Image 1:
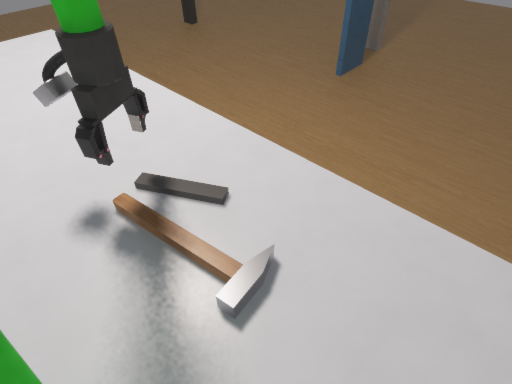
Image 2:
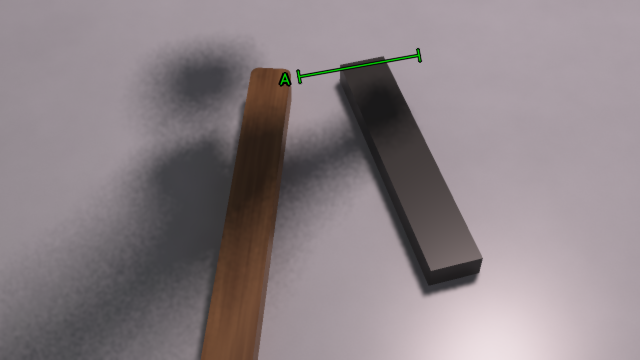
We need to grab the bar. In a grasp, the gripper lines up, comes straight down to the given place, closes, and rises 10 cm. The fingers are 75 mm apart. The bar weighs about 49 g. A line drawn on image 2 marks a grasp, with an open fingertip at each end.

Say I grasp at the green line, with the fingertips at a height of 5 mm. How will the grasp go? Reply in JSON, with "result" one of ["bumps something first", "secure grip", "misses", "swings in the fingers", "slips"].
{"result": "bumps something first"}
